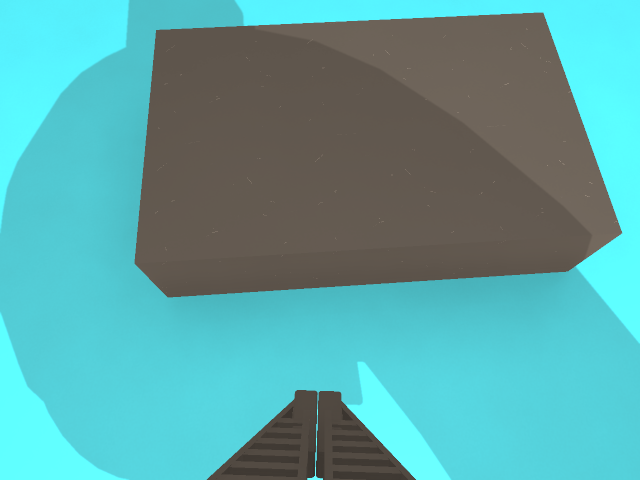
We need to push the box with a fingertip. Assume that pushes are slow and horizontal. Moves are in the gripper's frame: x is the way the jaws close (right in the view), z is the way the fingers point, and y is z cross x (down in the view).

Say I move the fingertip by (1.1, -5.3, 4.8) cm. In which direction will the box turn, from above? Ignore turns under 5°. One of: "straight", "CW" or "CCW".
straight

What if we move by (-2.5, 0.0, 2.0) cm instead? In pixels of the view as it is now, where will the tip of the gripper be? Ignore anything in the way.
(244, 361)

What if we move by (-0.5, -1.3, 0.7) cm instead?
(302, 349)
